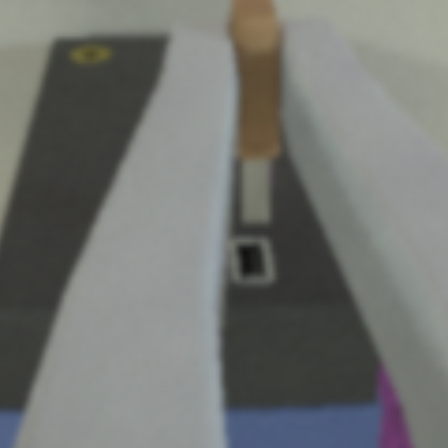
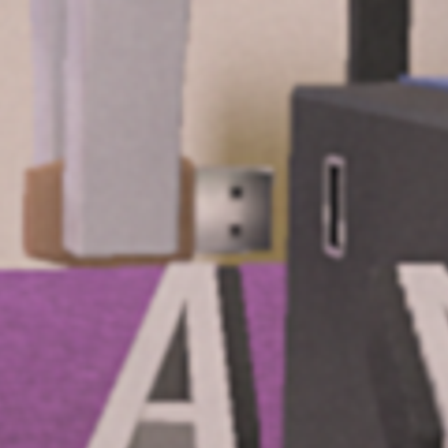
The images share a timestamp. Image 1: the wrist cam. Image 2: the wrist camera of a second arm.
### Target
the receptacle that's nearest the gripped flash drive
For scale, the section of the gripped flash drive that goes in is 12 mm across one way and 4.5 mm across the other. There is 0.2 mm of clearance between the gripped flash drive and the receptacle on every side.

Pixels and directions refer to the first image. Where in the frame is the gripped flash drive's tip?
(252, 206)

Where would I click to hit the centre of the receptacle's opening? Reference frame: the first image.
(251, 260)

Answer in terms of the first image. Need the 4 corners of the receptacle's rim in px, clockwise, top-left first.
(234, 242), (262, 241), (268, 278), (238, 279)

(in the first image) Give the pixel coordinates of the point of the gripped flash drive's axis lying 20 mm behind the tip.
(253, 94)

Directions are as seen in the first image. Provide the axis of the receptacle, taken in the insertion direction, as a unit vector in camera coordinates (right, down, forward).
[0.03, 0.93, 0.36]

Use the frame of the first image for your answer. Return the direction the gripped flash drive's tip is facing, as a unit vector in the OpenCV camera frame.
[0.03, 0.93, 0.36]

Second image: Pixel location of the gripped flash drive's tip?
(267, 208)

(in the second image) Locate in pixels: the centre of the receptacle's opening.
(334, 206)

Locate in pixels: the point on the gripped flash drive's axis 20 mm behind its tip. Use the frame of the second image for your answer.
(133, 211)

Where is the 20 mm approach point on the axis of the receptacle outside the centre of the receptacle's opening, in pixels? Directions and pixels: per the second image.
(203, 210)

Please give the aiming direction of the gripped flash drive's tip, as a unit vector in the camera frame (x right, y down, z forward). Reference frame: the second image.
[0.95, 0.02, 0.30]

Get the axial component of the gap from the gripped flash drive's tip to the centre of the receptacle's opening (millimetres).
10.3

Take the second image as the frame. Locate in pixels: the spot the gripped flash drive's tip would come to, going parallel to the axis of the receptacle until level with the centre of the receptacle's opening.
(334, 206)

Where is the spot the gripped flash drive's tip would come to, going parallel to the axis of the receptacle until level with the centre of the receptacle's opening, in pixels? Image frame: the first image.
(251, 259)

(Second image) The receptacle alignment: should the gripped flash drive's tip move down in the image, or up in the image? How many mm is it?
0.0 mm
